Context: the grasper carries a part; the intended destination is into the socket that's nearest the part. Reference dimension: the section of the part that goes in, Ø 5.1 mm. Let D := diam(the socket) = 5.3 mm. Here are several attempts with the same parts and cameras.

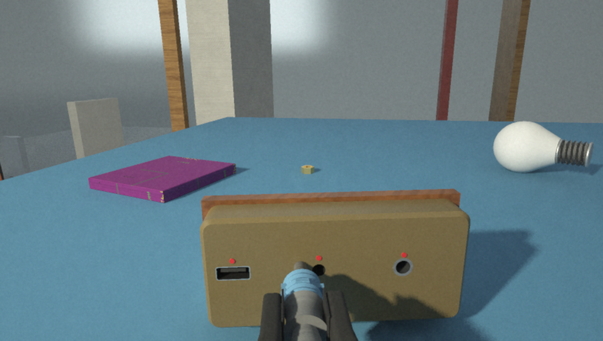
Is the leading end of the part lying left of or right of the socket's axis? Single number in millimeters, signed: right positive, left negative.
-7
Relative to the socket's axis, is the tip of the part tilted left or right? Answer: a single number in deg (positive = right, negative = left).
0
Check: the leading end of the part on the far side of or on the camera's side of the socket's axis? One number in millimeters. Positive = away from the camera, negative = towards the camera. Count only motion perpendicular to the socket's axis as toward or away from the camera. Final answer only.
-3
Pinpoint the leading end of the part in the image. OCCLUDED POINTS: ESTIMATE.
(300, 266)
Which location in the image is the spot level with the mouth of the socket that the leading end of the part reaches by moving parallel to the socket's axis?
(300, 266)

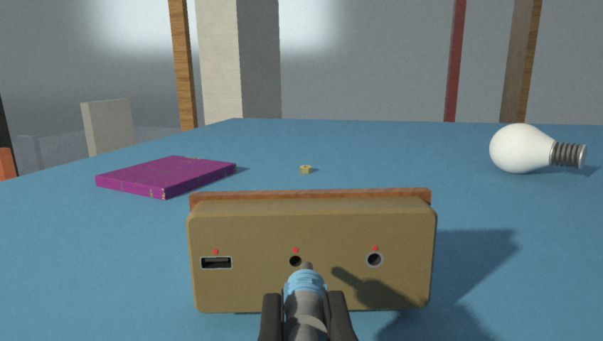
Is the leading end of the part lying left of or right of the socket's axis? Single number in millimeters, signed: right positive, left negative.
4
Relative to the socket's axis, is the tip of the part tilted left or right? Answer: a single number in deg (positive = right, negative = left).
3
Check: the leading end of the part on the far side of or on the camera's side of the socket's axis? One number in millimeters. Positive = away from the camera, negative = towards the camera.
-4
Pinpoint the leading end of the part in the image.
(306, 266)
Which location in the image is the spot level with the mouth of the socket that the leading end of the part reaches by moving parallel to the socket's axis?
(305, 252)
